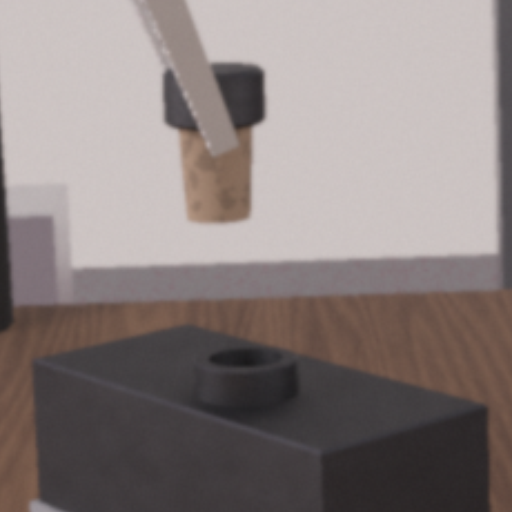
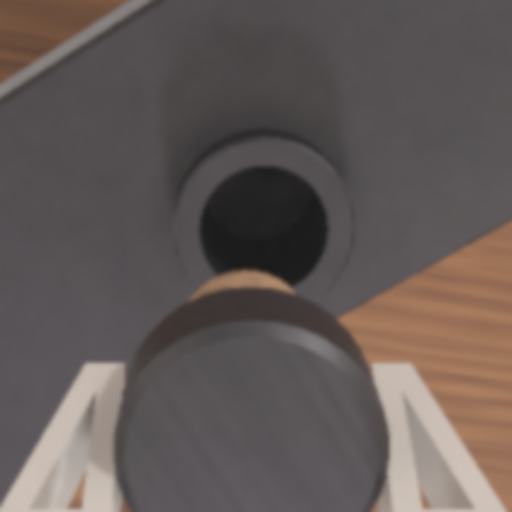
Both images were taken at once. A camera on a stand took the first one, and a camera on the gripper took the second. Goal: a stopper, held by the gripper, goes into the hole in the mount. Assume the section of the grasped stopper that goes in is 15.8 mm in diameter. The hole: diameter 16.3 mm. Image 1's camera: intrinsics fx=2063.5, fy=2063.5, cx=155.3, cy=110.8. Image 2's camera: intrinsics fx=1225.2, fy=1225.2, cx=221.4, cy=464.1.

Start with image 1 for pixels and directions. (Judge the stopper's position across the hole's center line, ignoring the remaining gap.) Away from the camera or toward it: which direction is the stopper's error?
Away from the camera.
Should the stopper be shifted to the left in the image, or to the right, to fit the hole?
It should be shifted to the right.
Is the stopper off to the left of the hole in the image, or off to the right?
It's off to the left.
